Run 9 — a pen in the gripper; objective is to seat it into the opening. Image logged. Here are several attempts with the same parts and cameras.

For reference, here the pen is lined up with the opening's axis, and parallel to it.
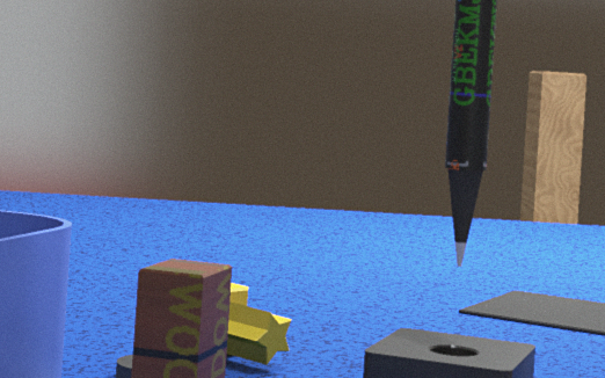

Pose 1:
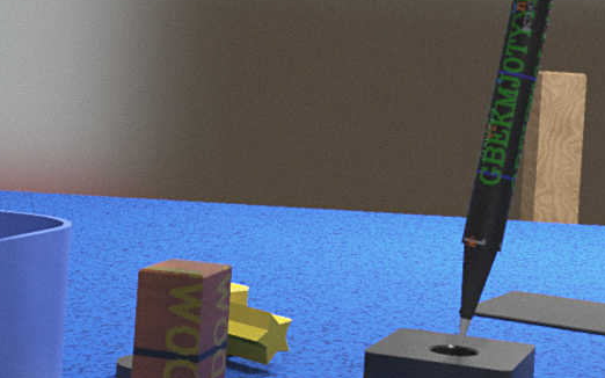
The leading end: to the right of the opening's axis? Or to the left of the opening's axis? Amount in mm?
2 mm right
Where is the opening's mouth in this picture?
(453, 350)
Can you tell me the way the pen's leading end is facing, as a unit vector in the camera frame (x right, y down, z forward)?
[-0.22, 0.97, -0.07]

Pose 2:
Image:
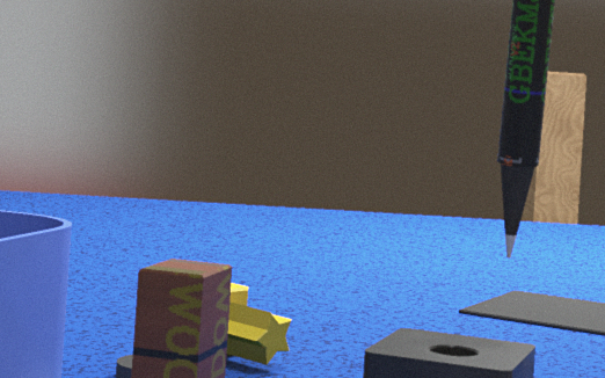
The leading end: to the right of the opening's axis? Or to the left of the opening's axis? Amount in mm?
12 mm right
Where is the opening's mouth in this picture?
(453, 350)
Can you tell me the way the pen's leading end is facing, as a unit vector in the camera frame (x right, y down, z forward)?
[-0.08, 0.99, 0.11]

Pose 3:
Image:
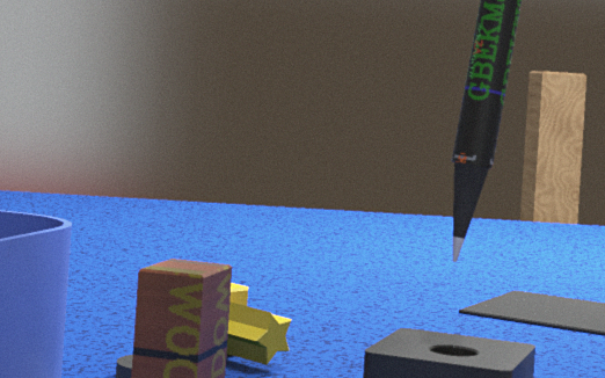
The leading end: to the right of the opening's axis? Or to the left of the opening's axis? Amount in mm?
1 mm left
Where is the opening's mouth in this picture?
(453, 350)
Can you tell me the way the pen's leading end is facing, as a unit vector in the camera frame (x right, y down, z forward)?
[-0.19, 0.98, -0.10]

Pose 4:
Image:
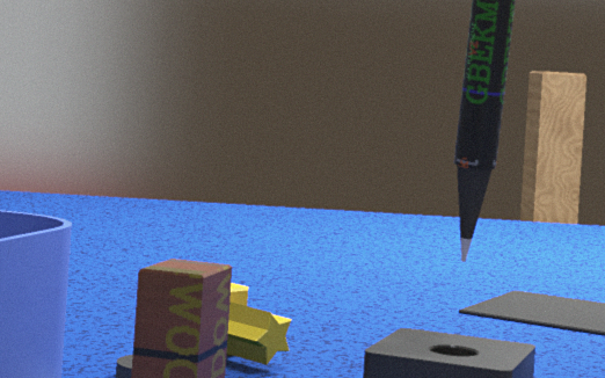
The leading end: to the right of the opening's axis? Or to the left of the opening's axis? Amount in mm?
1 mm right
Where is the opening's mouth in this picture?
(453, 350)
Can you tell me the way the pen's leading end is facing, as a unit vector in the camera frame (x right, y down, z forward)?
[-0.10, 0.99, 0.12]

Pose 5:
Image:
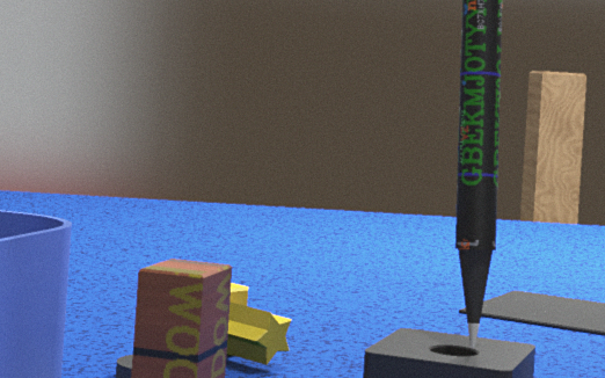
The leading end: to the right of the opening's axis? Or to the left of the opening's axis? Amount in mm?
4 mm right
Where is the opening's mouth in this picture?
(453, 350)
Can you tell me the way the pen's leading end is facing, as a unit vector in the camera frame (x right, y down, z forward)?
[-0.04, 0.99, -0.15]

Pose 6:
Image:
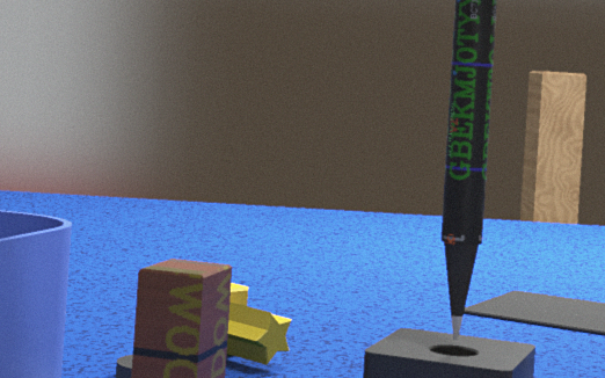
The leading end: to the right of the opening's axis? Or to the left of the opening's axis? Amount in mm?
0 mm
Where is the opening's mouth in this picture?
(453, 350)
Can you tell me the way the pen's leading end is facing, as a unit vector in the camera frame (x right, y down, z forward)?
[-0.06, 1.00, -0.01]

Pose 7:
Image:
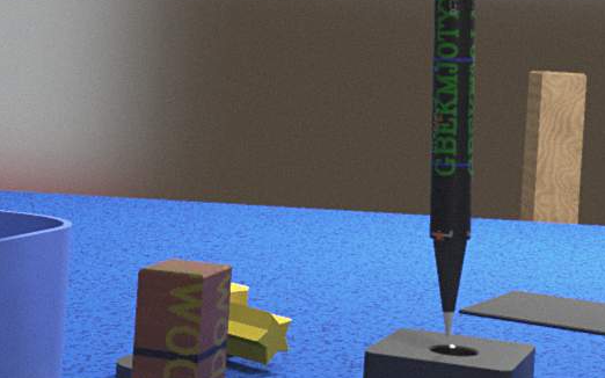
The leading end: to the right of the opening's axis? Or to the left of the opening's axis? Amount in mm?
2 mm left
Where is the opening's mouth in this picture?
(453, 350)
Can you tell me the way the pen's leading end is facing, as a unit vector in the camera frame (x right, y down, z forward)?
[-0.02, 1.00, -0.01]
